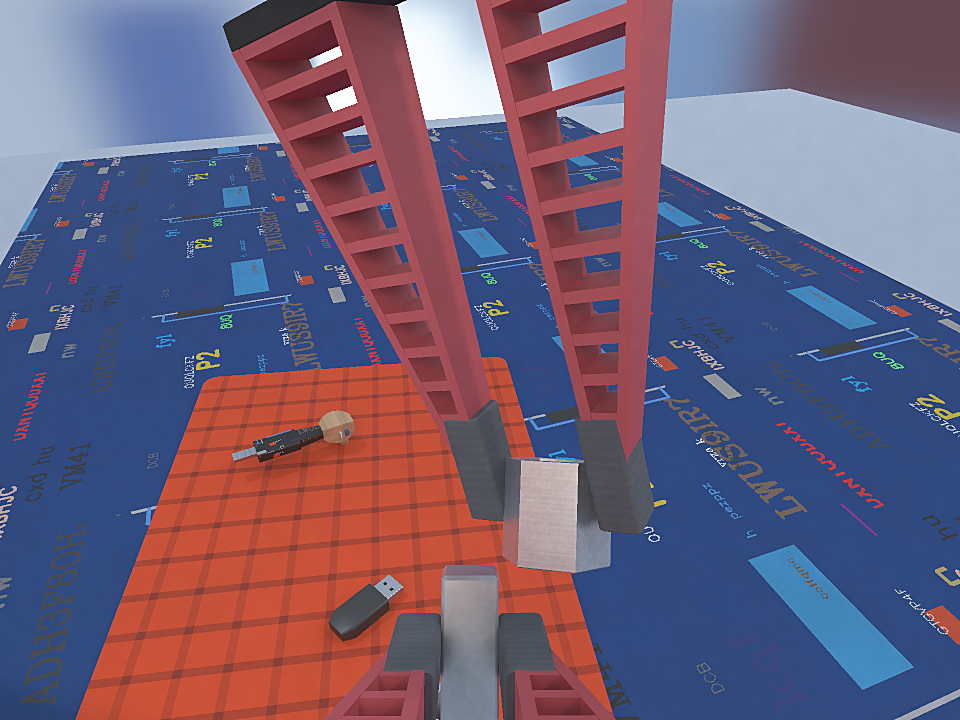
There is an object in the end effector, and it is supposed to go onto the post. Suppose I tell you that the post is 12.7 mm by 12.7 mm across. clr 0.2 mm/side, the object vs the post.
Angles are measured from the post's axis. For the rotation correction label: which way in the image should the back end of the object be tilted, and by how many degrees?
Left, 2°
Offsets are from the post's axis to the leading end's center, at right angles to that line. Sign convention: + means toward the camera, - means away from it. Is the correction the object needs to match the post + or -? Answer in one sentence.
The correction is +.
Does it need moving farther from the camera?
No.
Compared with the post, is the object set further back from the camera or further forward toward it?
Further back
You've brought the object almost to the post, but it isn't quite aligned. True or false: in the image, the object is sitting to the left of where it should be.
False
